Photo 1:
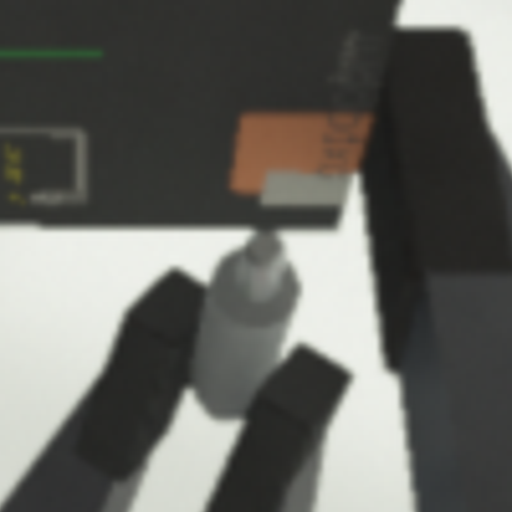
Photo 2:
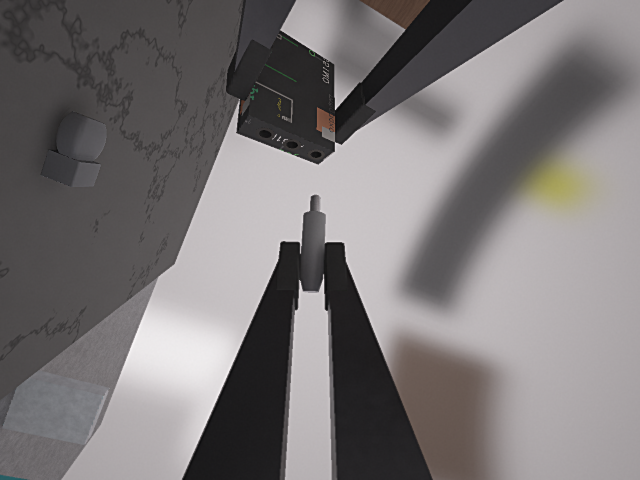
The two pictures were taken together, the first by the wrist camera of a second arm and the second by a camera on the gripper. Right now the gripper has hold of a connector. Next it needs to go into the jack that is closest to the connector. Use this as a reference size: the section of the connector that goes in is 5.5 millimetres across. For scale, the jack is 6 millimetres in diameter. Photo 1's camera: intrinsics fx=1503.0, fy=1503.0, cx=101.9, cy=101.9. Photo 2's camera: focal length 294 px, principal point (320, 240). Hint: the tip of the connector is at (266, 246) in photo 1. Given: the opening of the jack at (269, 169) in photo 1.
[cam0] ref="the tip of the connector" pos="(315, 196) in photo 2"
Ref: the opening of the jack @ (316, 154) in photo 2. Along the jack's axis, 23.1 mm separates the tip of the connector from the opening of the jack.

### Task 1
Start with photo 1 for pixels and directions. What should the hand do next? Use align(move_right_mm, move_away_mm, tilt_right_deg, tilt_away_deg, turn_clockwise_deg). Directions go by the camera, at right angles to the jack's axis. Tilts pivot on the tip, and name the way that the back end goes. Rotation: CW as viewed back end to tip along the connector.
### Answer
align(-1.3, -3.1, 2, 0, 0)
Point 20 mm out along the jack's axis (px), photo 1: (254, 254)
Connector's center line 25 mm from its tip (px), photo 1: (243, 330)
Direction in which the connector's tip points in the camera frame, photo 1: [0.03, -0.54, -0.84]
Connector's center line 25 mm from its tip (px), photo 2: (313, 241)
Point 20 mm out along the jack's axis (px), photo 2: (315, 187)
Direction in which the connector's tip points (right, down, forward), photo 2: [0.04, -0.95, 0.30]
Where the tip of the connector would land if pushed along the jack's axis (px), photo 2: (316, 158)
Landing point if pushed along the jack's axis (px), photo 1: (286, 147)
